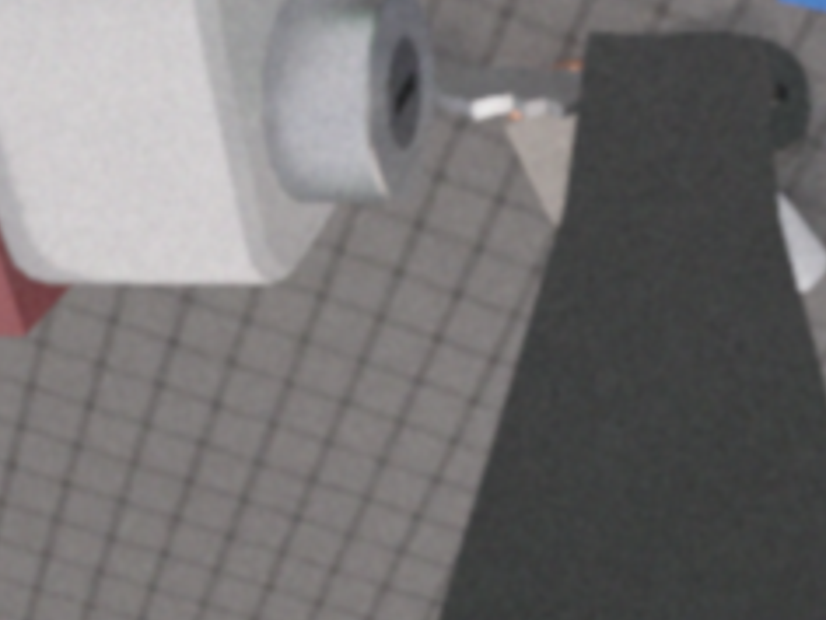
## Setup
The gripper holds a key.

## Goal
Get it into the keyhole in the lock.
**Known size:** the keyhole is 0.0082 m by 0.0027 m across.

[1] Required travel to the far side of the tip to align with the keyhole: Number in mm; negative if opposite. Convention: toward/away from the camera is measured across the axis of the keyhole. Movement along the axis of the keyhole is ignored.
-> 0.0
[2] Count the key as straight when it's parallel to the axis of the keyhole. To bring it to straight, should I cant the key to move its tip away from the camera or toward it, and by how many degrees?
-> Tip away from the camera, 3°
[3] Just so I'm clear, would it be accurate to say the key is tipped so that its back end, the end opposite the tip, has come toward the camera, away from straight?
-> No
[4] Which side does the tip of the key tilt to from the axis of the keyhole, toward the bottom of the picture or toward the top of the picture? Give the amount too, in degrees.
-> 2 deg up
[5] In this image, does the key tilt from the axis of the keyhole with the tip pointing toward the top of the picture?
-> yes
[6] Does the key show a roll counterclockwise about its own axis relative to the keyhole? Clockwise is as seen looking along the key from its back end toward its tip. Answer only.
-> yes
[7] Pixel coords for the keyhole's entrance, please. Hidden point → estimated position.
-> (405,92)
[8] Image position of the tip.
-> (436,92)
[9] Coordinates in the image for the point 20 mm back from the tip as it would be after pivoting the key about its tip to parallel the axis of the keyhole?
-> (603,92)
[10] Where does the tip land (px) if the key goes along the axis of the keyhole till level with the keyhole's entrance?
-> (405,92)
